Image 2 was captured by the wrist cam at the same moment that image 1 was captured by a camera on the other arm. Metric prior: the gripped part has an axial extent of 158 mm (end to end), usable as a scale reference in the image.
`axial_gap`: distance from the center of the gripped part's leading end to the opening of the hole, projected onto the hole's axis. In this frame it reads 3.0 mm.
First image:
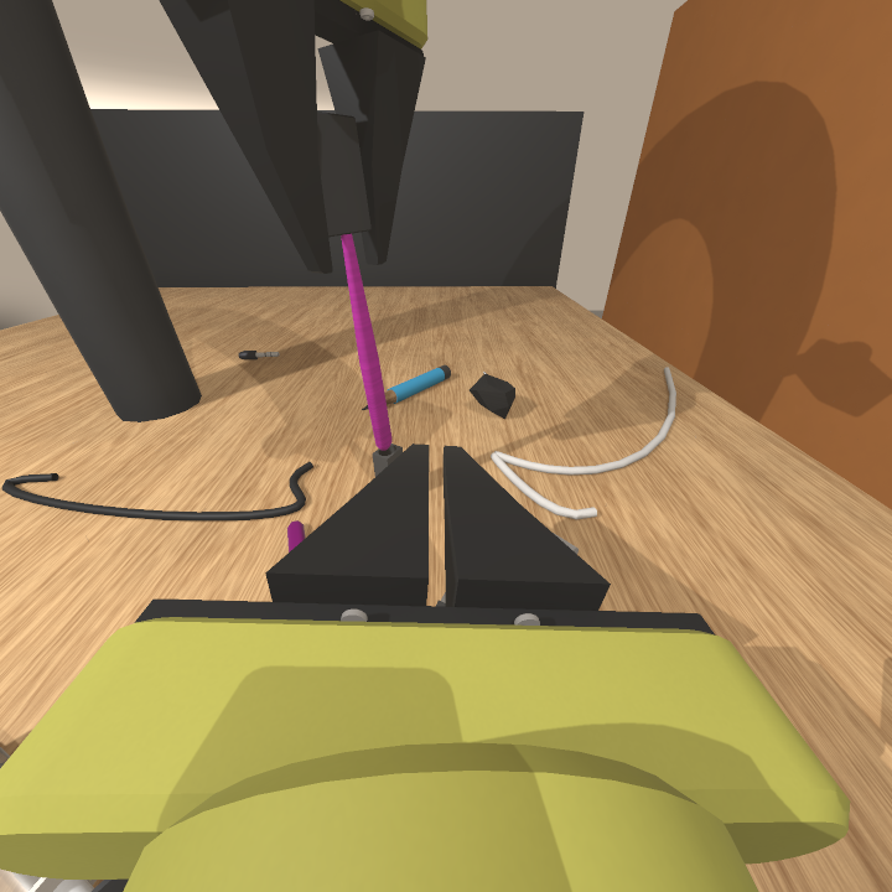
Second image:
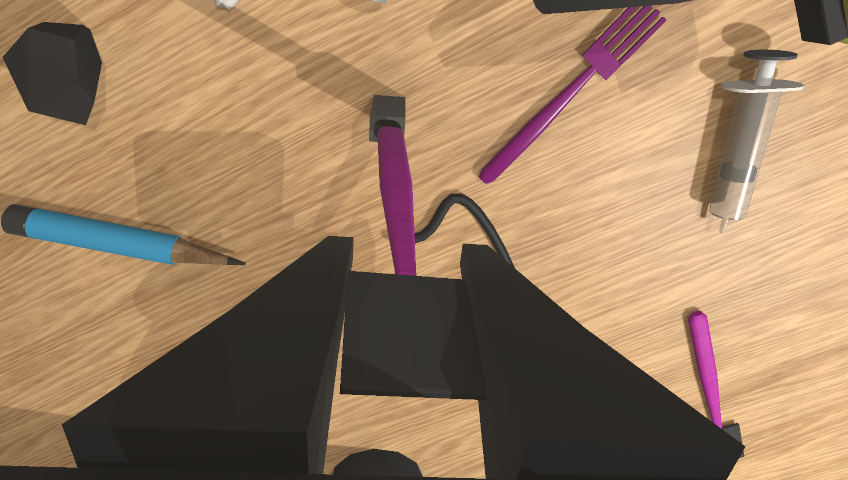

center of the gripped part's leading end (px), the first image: [385, 447]
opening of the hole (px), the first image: [387, 450]
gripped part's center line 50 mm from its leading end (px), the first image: [372, 375]
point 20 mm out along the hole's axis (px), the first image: [384, 423]
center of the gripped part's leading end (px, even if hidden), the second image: [390, 132]
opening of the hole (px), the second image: [387, 129]
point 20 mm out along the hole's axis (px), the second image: [385, 143]
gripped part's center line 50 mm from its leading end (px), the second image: [394, 175]
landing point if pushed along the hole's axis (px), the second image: [390, 130]
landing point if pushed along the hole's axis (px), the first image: [385, 451]
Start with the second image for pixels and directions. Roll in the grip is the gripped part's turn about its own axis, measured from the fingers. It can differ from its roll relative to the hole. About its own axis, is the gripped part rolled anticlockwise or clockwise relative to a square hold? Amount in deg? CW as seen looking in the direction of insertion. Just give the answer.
clockwise, 4°
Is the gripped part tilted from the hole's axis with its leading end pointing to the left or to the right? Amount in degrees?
left, 3°
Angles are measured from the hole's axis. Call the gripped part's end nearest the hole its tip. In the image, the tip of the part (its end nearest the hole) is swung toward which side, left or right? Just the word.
left
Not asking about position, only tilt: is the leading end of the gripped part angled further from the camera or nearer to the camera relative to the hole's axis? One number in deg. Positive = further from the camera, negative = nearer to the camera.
-1
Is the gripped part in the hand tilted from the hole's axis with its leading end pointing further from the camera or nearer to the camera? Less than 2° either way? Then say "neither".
neither
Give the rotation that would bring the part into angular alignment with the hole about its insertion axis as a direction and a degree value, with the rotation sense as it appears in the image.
anticlockwise 4 deg
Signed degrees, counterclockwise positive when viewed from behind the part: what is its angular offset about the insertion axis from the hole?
-4
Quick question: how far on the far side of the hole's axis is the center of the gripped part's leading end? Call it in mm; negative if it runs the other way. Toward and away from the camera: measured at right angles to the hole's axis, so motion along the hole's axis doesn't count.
0
